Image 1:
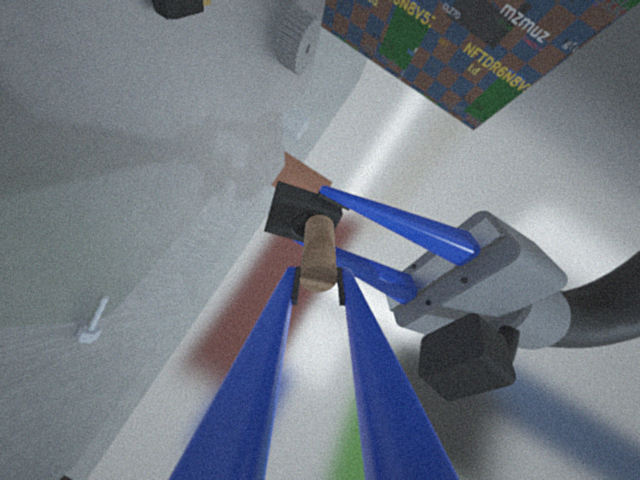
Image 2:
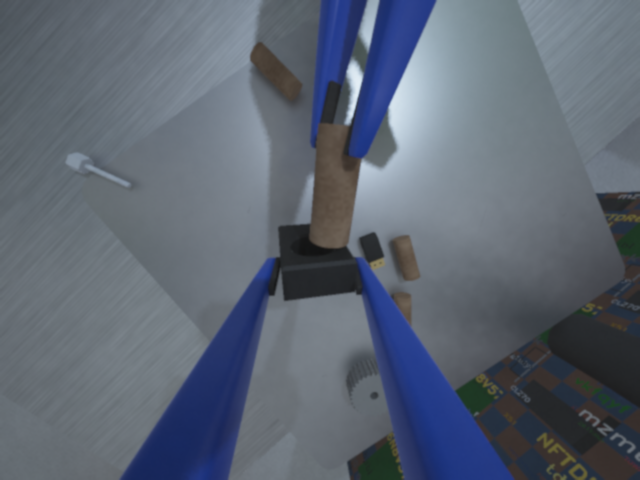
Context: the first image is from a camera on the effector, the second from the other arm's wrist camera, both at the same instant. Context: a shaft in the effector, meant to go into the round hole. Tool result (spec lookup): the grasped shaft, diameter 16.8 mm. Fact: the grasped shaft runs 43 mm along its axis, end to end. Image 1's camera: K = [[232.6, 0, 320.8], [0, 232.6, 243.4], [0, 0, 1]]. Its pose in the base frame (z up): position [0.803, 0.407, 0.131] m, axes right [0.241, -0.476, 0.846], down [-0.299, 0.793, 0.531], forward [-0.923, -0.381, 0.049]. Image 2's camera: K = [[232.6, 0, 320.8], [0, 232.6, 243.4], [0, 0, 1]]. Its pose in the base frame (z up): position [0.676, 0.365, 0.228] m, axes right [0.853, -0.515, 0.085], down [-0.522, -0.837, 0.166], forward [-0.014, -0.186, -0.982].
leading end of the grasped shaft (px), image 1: (319, 227)
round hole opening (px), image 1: (307, 226)
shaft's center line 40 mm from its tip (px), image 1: (318, 275)
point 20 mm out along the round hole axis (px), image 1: (305, 249)
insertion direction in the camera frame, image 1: [0.01, -0.68, 0.73]
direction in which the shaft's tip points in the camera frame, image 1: [0.00, -0.61, 0.80]
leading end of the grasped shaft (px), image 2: (329, 239)
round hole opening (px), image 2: (312, 243)
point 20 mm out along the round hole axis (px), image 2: (312, 200)
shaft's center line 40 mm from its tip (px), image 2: (341, 135)
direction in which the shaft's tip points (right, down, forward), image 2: [-0.09, 0.90, 0.43]
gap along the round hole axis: 4.7 mm
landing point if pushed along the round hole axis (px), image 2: (328, 248)
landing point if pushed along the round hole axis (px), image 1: (319, 222)
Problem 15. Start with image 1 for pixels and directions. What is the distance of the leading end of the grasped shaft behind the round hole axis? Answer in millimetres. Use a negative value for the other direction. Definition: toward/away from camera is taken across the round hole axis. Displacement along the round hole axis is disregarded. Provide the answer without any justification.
-4.2
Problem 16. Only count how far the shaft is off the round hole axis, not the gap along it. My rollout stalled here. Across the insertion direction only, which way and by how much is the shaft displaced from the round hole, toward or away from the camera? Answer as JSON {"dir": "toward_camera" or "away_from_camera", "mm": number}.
{"dir": "toward_camera", "mm": 4.2}
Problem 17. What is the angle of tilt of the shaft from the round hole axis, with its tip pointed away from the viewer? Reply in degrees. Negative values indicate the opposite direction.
6
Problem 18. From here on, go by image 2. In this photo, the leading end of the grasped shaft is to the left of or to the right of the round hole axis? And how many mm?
right, 7.1 mm
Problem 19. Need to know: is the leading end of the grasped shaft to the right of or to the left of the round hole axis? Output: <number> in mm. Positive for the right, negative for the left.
7.1
